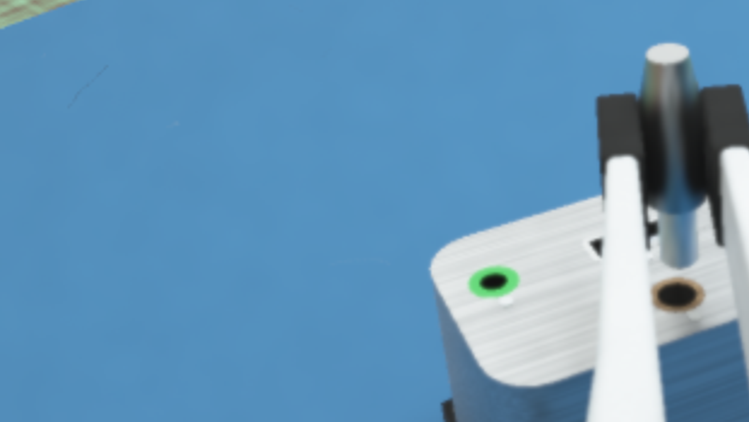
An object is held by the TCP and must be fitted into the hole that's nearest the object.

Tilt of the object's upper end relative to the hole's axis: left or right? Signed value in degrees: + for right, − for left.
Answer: 0
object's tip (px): (679, 261)
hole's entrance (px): (676, 295)
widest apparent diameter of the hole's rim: 40 px
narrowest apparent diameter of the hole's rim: 25 px
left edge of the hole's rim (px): (656, 295)
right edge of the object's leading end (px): (693, 260)
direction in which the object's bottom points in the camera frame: [0.10, 0.88, 0.47]
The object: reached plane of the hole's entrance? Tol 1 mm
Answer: no
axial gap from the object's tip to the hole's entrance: 6 mm
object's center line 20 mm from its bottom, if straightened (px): (672, 141)
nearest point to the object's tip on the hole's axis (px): (674, 261)
